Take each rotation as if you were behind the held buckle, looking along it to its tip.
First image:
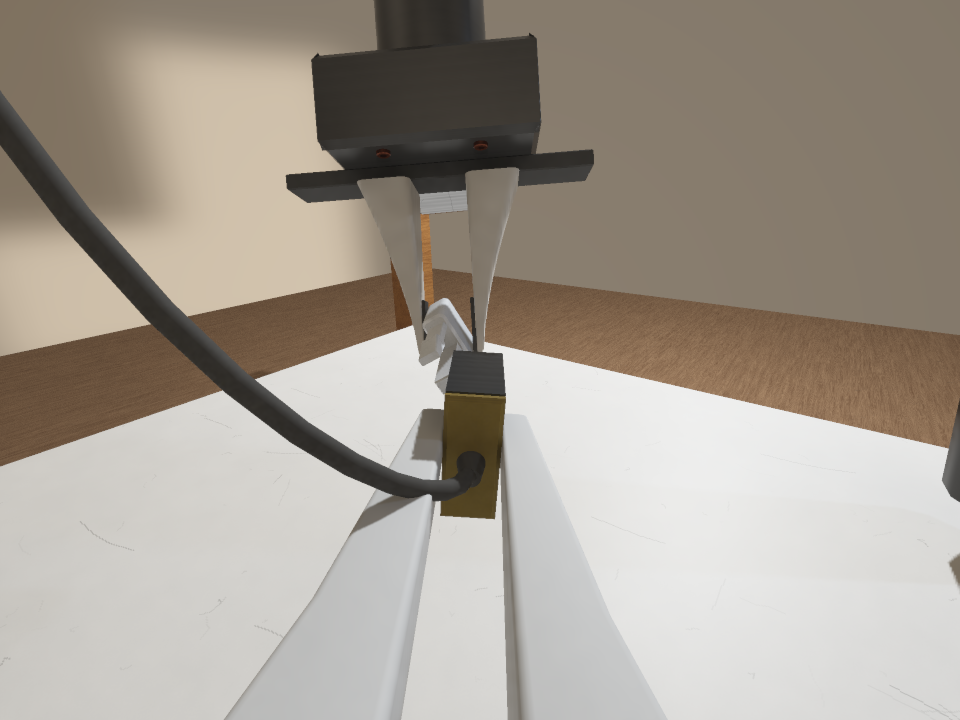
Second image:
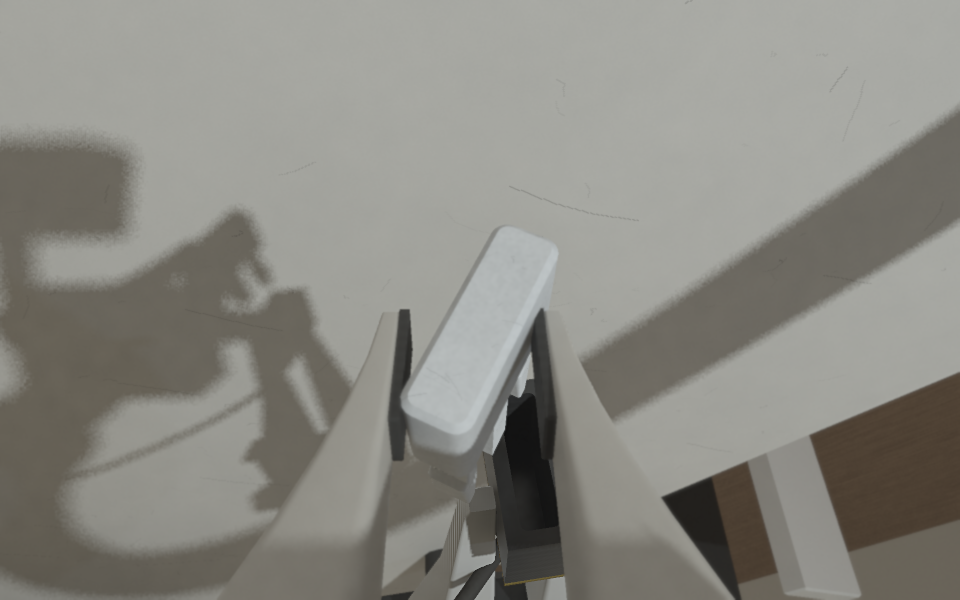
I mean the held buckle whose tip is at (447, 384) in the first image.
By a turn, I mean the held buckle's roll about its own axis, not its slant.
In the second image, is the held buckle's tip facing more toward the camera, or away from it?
away
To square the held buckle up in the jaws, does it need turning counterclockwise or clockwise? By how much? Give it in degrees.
26° counterclockwise
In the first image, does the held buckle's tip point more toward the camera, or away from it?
toward
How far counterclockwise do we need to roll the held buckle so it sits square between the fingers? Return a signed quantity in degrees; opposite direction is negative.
26
